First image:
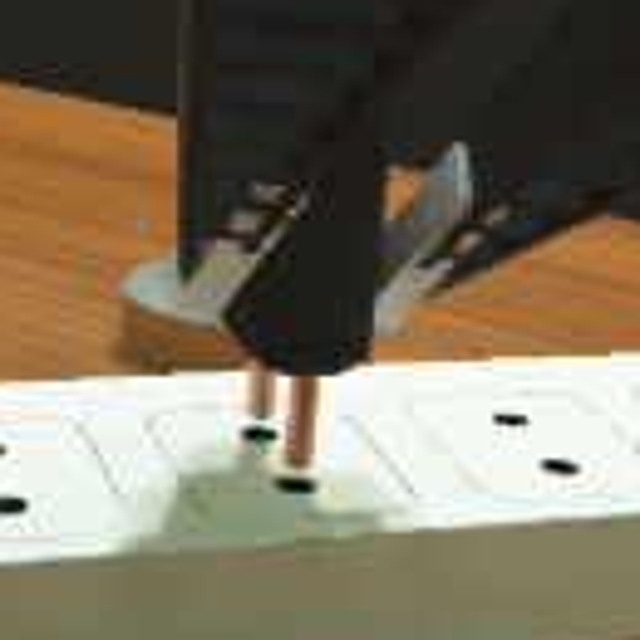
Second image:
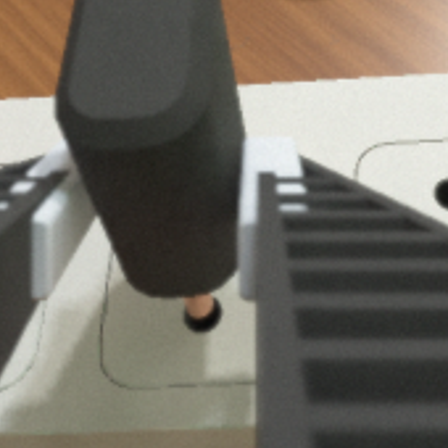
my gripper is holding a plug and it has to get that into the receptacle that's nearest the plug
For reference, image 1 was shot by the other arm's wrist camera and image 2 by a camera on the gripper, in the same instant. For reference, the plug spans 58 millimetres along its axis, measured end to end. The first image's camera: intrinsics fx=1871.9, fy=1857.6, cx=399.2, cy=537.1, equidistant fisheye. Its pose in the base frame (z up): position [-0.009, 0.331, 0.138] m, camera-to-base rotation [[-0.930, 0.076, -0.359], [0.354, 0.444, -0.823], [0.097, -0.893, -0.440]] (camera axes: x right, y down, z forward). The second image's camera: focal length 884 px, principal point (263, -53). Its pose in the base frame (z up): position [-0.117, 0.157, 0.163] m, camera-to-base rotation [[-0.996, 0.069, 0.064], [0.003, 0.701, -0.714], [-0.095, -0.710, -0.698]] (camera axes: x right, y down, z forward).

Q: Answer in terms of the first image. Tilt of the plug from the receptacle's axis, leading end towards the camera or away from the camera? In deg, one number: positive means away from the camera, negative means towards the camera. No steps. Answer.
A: 0

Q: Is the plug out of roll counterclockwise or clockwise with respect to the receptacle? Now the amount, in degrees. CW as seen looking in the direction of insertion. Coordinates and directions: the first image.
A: 0°
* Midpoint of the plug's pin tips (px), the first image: (278, 440)
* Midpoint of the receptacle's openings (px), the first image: (277, 458)
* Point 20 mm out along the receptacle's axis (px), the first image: (286, 335)
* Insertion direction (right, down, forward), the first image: [-0.10, 0.89, 0.44]
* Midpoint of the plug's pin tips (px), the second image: (202, 249)
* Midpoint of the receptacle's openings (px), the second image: (205, 257)
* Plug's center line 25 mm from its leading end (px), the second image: (178, 168)
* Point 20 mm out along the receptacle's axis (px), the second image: (186, 197)
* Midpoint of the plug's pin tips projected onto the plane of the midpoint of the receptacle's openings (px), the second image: (205, 257)
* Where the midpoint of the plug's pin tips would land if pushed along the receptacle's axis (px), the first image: (277, 458)
